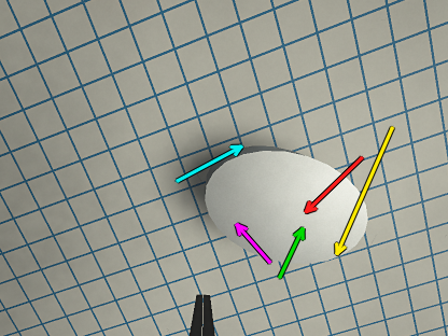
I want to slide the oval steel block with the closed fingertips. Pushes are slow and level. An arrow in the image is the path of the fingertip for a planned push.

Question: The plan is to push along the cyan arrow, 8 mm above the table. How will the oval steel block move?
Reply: It slides, and turns clockwise by about 20° (seen from above).
